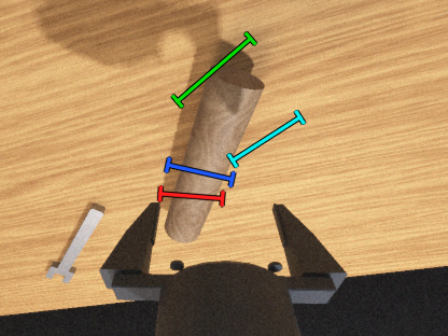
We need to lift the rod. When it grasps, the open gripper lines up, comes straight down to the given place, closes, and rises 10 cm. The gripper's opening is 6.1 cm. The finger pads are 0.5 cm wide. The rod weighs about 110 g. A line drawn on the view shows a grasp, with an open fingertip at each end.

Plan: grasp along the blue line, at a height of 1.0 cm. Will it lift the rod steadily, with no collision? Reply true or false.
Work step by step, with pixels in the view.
Open fingertips: (167, 164) and (232, 179)
Way in: clear.
The fingers overlap it by 2.9 cm from their tips.
Width at the pads: 3.8 cm
Once gripped, the pads press on it head-on.
Weight: about 110 g
Center of mass: (203, 169), 1.1 cm horizontally from the middle of where it's gripped
The pads can hold that.
Answer: true
